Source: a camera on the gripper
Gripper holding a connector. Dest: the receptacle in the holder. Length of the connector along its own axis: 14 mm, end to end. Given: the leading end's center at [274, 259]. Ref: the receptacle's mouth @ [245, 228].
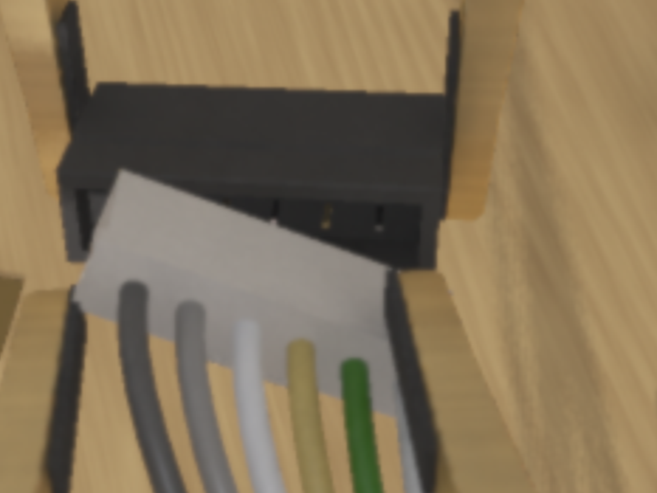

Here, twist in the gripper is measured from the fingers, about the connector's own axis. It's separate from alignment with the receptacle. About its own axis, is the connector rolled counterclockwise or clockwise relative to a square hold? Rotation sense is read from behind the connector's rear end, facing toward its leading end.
clockwise

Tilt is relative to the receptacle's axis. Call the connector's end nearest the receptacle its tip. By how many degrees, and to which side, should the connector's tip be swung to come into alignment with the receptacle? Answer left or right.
5 degrees, right

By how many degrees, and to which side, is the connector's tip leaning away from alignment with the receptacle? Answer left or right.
5 degrees, left

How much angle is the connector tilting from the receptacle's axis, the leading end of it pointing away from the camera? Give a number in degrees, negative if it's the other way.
+1

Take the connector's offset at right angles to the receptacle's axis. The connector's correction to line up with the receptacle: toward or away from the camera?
Away

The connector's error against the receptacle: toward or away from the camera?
Toward

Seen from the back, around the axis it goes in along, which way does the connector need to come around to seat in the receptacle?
Counterclockwise

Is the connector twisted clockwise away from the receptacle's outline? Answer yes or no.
Yes
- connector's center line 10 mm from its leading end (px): [273, 315]
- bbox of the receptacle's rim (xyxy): [74, 188, 421, 269]
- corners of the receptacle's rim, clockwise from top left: [74, 188], [421, 204], [417, 269], [81, 251]
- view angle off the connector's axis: 36°
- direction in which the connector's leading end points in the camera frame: [0.04, -0.56, 0.83]
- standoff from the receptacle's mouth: 6 mm
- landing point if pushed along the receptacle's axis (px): [280, 230]
